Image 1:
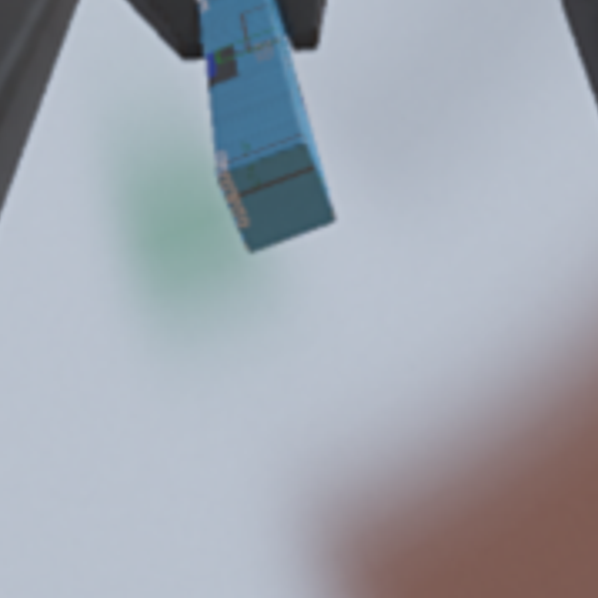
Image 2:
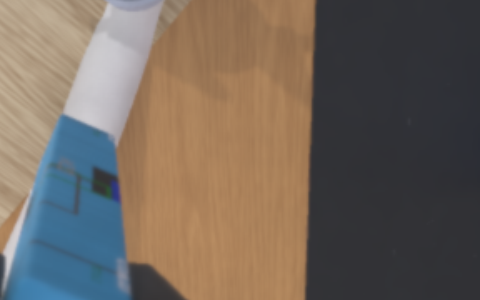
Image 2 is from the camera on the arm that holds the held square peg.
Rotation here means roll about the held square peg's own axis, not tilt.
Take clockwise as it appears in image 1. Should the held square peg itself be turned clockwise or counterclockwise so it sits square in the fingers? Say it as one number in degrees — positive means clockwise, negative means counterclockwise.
+18

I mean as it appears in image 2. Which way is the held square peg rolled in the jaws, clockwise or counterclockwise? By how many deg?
18° clockwise

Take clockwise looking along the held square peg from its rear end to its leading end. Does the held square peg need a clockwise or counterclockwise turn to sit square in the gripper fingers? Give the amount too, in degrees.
18° counterclockwise

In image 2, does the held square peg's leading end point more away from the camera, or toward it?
Away

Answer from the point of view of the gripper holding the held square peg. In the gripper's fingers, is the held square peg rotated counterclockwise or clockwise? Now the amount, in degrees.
18° clockwise
